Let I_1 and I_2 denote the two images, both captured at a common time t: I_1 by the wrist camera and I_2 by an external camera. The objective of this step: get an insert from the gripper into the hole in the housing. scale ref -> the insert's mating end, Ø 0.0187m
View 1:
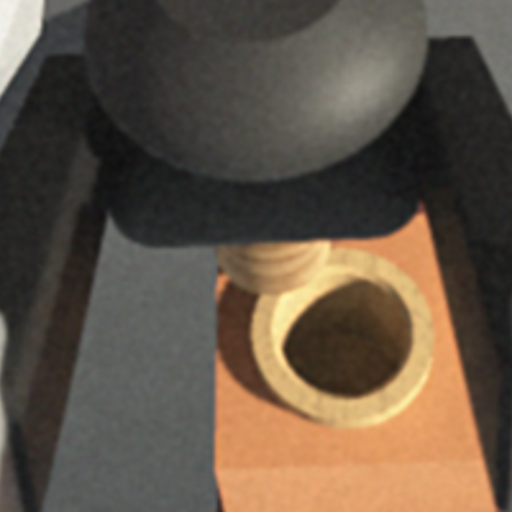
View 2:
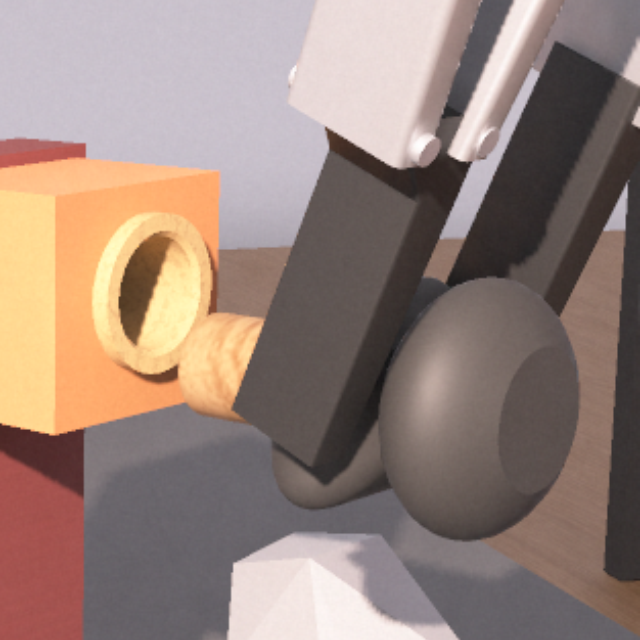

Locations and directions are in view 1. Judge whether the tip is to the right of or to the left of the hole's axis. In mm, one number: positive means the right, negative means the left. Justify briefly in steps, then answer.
Tip at (272, 244), hole at (342, 329)
Gap along the axis ≈ 2.9 mm
Pushed straight in, it lands at (273, 253)
Its miss has a component of 66.9 px to the left
Scale that way ≈ 6.26 px/mm
Offset = 66.9 / 6.26 = 10.7 mm
Answer: -10.7
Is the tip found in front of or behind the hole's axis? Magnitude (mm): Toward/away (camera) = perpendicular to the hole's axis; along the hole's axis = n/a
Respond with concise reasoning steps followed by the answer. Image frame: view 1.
View 1: tip at (272, 244), hole at (342, 329)
View 2: tip at (210, 363), hole at (160, 293)
Let g be the gap along the axis, d the offset away from view 1's camera, and s the offset to the right in view 1
s ≈ -10.7 mm
In view 1 it looks 12.7 mm out along the axis: 0.42 g + 0.9 d + 0.07 s = 12.7
In view 2 it looks 10.6 mm out along the axis: 0.78 g + 0.13 d - 0.62 s = 10.6
Solving: g = 2.8 mm, d = 13.6 mm
Answer: 13.6 mm behind
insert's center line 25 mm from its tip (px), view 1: (265, 158)
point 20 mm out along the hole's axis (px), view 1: (343, 267)
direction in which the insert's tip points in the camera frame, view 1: [0.04, 0.67, 0.74]
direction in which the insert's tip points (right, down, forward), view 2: [-0.67, -0.16, 0.73]
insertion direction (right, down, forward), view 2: [-0.67, -0.16, 0.73]
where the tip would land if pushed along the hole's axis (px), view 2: (197, 361)
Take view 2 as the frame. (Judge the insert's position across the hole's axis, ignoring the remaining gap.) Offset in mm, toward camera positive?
-13.4 mm
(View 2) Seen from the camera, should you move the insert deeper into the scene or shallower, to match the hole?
Shallower
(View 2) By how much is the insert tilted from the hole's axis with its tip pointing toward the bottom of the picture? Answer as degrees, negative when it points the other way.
0
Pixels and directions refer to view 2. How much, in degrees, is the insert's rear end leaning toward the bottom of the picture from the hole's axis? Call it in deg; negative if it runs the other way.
0
